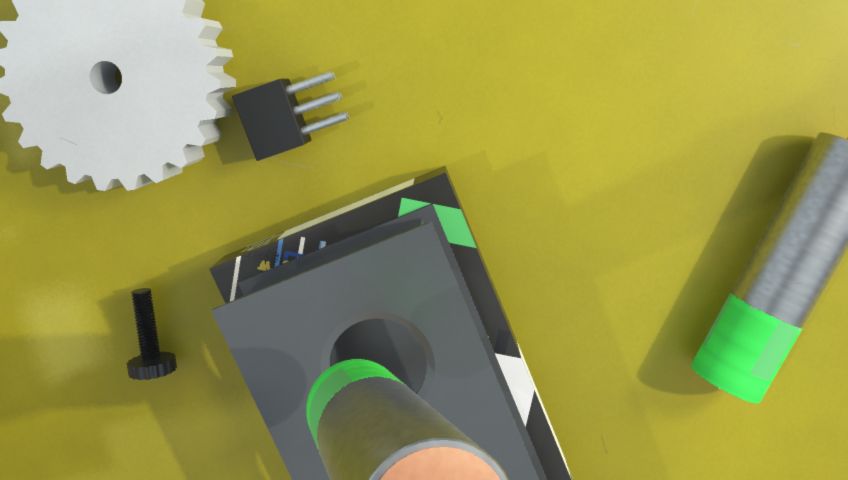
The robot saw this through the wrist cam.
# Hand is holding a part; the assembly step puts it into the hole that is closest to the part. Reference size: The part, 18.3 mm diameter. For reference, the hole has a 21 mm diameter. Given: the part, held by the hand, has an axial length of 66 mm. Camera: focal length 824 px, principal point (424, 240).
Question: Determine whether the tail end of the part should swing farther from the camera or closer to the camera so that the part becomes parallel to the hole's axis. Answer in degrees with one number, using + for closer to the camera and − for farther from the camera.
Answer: -14.9

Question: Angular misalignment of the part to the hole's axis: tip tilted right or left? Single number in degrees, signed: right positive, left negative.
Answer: -10.8

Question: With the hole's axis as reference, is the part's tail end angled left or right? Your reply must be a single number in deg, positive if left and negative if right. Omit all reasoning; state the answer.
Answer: -10.8

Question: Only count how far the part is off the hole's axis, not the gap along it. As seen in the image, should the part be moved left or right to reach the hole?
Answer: Right

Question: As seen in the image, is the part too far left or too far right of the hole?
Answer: Too far left

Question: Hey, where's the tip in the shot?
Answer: (355, 407)

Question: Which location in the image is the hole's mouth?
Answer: (377, 366)

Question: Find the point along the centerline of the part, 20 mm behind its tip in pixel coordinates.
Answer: (372, 431)

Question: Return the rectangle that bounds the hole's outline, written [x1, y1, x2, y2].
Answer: [328, 319, 426, 412]

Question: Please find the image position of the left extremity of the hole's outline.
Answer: (329, 355)

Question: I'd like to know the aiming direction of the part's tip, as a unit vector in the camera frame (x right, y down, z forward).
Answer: [-0.22, 0.01, 0.98]

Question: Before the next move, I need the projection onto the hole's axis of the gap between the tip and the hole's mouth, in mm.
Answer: 23.1

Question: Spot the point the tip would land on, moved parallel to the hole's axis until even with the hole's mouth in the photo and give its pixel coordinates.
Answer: (366, 364)

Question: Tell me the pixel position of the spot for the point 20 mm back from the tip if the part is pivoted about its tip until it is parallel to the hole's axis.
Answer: (342, 457)

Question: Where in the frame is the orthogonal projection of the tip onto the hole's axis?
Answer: (368, 410)
